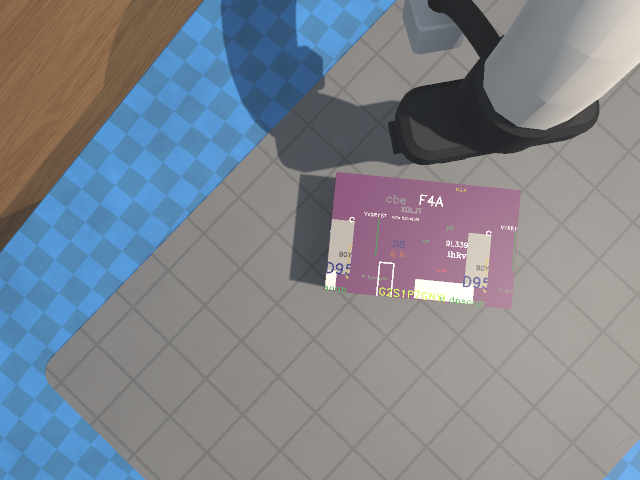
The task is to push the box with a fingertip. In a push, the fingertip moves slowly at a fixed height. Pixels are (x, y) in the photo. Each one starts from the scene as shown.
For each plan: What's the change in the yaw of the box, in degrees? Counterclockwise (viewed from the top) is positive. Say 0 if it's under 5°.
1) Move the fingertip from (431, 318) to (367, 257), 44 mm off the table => -21
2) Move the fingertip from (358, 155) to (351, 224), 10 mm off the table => 24
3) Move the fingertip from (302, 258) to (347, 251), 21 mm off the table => 0
